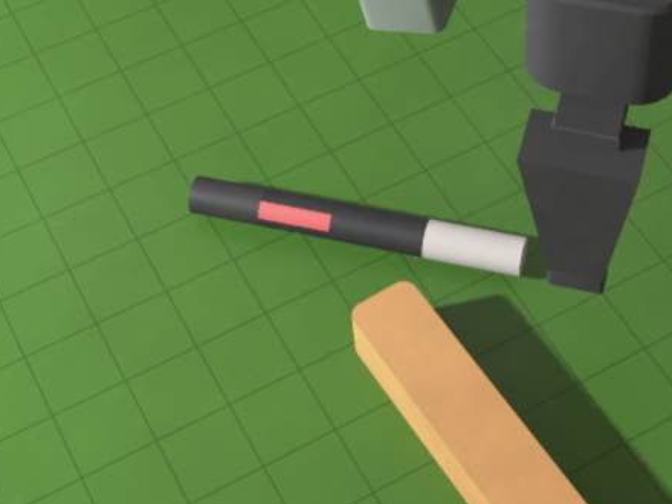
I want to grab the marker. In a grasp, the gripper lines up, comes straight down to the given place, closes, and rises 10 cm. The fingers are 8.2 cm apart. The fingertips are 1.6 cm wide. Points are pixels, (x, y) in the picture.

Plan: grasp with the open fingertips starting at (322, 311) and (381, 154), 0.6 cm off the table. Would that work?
Yes.
